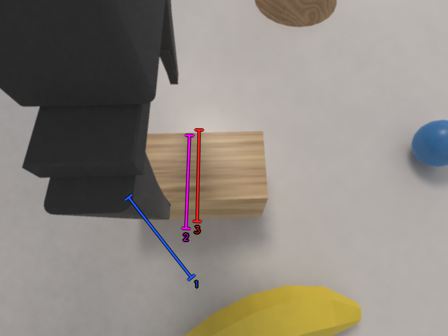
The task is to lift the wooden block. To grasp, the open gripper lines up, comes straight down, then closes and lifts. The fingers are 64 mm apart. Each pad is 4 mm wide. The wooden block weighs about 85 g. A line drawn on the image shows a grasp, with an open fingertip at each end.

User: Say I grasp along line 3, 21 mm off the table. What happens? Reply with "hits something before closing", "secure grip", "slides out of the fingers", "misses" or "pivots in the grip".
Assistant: secure grip
